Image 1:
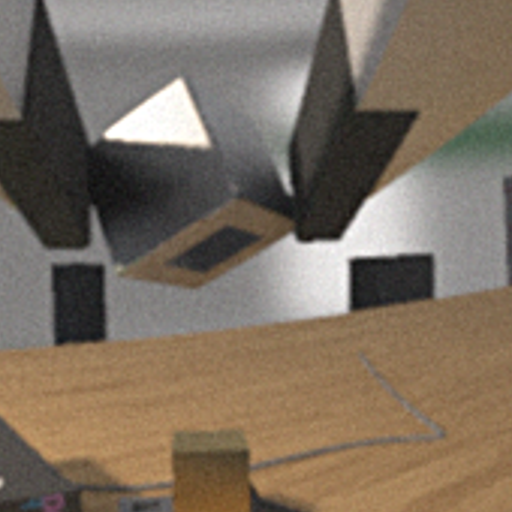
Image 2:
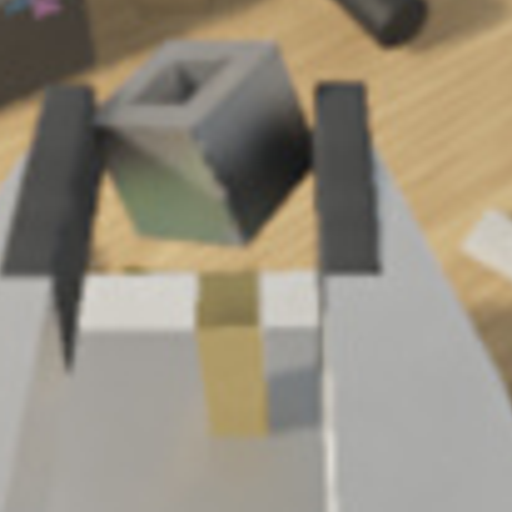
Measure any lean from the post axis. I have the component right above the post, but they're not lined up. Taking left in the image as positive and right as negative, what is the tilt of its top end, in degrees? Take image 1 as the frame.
19.4°

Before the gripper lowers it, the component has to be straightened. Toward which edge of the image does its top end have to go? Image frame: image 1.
Right

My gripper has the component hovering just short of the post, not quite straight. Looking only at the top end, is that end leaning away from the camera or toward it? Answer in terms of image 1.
Away from the camera.

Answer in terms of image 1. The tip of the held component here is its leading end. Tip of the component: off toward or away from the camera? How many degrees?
Toward, 22.3°

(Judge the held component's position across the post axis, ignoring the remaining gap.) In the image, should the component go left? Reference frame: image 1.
Yes

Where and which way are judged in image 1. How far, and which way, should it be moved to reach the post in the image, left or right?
1.7 mm left
